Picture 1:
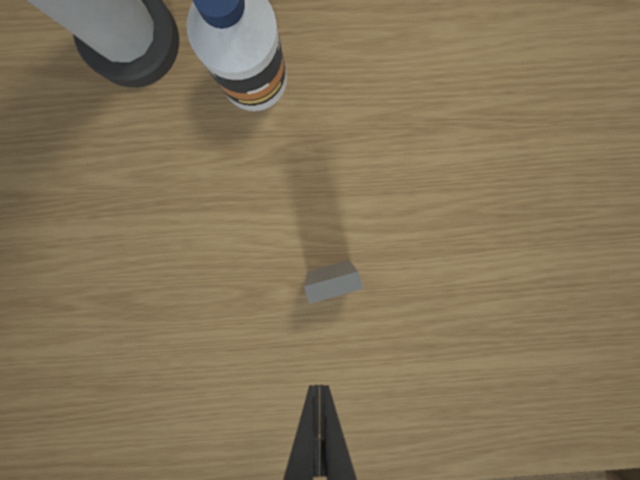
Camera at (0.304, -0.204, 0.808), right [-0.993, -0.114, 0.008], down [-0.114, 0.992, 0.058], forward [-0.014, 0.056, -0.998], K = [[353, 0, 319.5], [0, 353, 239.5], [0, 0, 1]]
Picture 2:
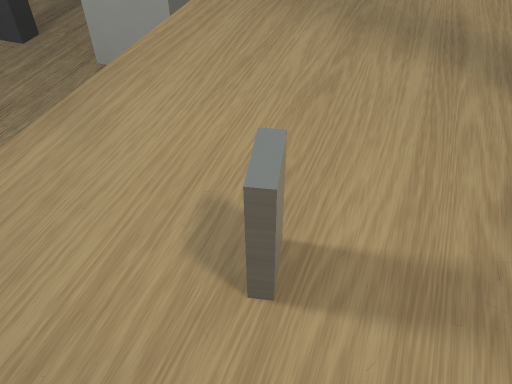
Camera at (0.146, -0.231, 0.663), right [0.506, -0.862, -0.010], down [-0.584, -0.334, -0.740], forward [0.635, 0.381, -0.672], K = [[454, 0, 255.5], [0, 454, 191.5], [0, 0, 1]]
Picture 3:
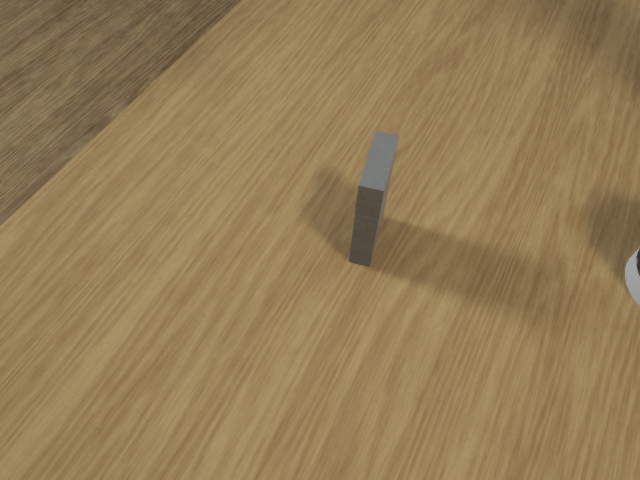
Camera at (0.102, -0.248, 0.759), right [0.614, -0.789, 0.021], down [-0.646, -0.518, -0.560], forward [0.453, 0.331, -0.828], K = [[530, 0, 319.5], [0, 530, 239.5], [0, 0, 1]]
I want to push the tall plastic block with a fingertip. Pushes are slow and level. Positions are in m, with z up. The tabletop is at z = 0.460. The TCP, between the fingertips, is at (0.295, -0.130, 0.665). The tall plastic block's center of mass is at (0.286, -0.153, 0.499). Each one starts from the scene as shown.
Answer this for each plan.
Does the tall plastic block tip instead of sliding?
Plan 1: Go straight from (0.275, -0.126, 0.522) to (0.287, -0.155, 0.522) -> Yes.
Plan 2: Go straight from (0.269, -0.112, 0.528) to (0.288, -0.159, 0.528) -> Yes.
